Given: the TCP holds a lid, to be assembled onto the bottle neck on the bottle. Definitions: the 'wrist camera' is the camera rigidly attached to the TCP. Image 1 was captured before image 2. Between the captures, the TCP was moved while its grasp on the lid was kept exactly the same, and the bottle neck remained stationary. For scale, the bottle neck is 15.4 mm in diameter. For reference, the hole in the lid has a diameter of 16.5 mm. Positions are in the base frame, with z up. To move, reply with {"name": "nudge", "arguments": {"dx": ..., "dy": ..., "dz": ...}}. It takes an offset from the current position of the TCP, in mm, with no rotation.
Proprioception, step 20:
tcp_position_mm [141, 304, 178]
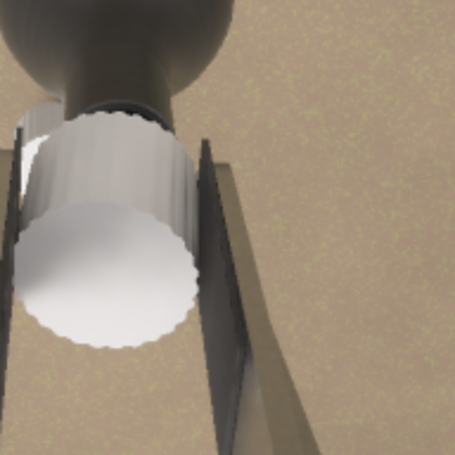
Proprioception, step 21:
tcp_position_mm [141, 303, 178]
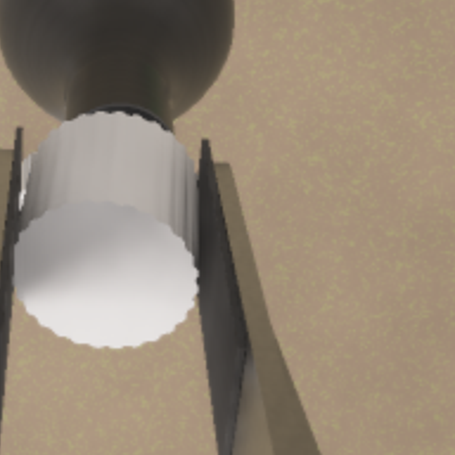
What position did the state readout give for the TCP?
[141, 303, 178]

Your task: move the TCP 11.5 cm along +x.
{"name": "nudge", "arguments": {"dx": 115, "dy": 0, "dz": 0}}
